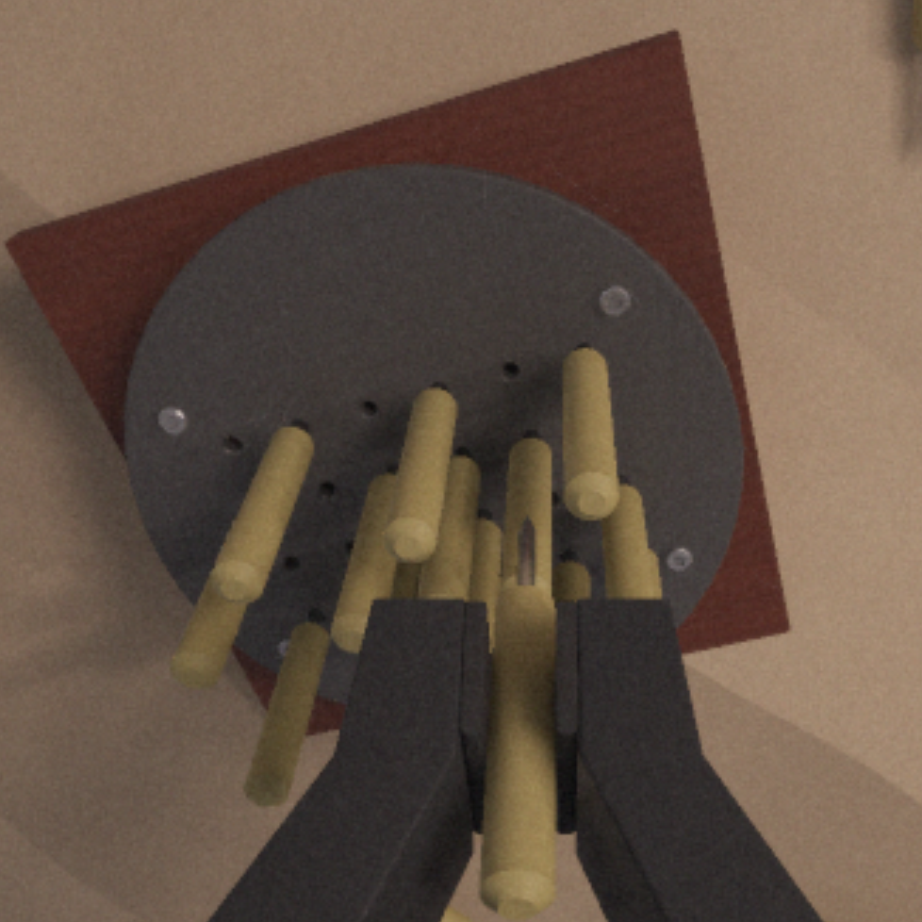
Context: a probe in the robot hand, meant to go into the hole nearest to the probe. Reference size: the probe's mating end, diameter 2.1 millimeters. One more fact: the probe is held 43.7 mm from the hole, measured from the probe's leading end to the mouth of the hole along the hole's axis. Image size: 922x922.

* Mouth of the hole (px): [510, 372]
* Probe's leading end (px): [527, 516]
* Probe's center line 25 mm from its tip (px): [523, 658]
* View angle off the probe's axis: 35.3 deg
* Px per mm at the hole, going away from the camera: 6.3
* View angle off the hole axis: 23.2 deg
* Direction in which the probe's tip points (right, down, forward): [0.00, -0.67, 0.74]
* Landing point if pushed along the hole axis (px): [532, 369]
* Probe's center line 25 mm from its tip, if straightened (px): [523, 641]
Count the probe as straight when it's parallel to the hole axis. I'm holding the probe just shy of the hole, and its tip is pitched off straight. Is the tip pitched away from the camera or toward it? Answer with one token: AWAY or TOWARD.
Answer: TOWARD
